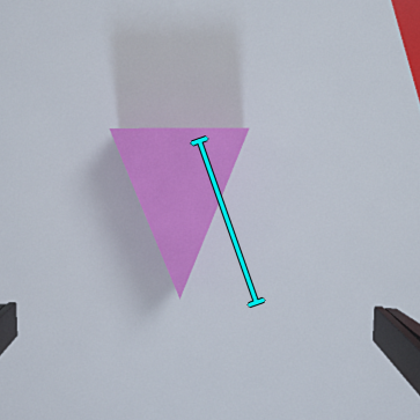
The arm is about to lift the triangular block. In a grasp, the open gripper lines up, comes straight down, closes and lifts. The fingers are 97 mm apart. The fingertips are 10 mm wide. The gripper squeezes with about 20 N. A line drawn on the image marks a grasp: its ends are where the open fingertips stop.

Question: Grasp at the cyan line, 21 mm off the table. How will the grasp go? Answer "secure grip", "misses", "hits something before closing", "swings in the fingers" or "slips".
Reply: hits something before closing
